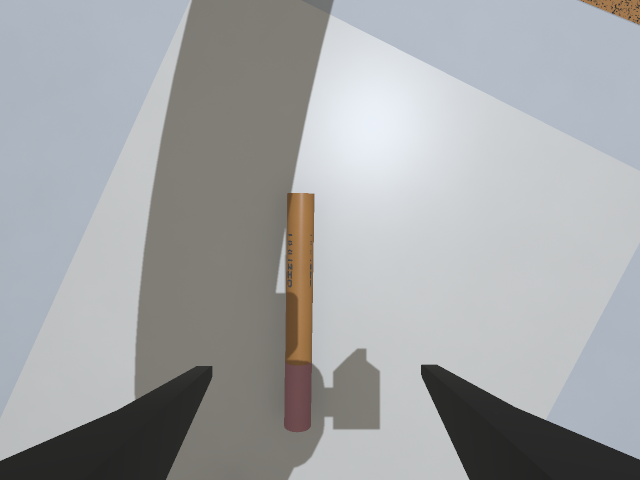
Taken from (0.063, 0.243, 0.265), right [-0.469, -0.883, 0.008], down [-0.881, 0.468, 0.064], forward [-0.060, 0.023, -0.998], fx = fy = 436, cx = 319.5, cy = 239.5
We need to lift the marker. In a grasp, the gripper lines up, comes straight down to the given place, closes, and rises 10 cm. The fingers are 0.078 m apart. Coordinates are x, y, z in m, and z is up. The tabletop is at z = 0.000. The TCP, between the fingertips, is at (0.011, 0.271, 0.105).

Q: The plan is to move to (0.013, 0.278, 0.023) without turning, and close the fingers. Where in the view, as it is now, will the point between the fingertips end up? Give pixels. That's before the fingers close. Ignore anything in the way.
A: (304, 319)

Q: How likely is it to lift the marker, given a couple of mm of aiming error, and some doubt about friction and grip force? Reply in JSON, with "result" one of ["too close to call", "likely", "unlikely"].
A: {"result": "unlikely"}

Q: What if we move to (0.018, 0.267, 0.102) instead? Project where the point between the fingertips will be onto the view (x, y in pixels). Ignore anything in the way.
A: (315, 346)

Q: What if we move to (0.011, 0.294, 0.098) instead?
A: (264, 391)

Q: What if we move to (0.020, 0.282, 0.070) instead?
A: (285, 336)

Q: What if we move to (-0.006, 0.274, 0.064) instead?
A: (328, 373)

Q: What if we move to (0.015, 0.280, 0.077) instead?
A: (295, 348)

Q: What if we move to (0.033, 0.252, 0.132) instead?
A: (337, 311)

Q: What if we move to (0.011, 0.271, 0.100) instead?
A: (316, 365)

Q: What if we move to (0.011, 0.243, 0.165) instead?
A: (423, 406)
